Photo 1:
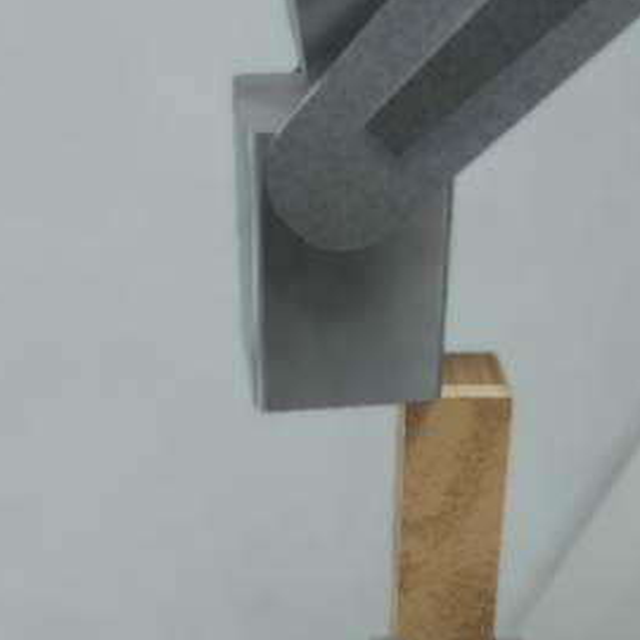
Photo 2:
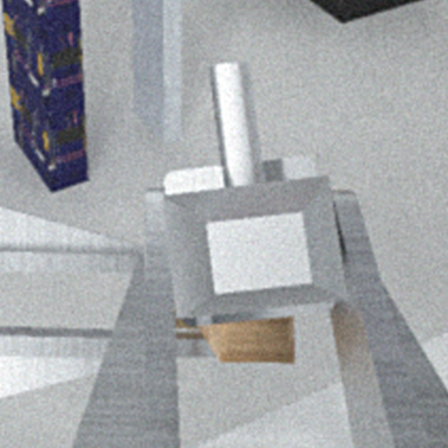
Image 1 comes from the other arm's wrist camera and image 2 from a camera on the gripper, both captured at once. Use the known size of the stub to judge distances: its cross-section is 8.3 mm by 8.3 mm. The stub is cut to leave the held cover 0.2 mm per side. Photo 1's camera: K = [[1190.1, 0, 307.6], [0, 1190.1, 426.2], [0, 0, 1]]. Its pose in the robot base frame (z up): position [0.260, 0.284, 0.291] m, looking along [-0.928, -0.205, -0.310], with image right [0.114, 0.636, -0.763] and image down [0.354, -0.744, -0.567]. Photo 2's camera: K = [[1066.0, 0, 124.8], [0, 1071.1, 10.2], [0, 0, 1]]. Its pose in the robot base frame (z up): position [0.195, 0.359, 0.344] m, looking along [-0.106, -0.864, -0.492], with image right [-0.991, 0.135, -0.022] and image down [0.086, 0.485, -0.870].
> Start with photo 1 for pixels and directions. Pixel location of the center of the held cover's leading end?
(336, 364)
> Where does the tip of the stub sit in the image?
(454, 367)
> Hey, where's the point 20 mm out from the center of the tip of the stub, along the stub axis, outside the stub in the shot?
(469, 116)
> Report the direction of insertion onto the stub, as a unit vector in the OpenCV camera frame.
[0.00, 0.90, 0.44]
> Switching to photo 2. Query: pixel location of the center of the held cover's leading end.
(245, 237)
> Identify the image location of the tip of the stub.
(258, 324)
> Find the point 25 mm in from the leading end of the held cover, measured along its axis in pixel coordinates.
(248, 241)
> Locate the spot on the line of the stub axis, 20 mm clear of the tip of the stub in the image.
(284, 346)
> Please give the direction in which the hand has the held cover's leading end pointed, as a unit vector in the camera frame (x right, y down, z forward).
[0.10, 0.19, 0.98]
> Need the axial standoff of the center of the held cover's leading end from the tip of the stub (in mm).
1
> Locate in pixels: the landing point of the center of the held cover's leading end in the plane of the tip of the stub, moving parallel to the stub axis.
(244, 236)
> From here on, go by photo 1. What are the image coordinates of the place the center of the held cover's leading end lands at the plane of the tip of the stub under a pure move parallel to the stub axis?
(336, 374)
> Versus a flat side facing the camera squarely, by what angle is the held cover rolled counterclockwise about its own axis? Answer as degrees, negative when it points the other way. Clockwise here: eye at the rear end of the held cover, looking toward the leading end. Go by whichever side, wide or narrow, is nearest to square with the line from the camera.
+9
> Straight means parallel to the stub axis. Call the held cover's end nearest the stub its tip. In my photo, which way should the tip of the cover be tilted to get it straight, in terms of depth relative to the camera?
Toward the camera
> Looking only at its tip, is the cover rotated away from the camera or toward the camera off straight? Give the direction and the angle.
Away from the camera, 6°
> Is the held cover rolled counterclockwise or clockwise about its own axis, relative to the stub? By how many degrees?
7° counterclockwise
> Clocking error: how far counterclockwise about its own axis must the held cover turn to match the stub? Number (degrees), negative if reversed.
-7
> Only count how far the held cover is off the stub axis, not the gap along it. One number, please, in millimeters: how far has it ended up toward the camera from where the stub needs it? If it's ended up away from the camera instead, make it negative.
+2 mm
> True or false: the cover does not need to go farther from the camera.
False
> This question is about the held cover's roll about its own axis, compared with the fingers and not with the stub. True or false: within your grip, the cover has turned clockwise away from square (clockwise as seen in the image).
False
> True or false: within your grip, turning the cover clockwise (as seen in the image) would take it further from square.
False
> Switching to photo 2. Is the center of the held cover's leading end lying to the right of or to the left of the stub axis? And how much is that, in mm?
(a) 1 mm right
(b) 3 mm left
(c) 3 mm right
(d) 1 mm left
d
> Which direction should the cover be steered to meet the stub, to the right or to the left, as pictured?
It should be steered to the right.
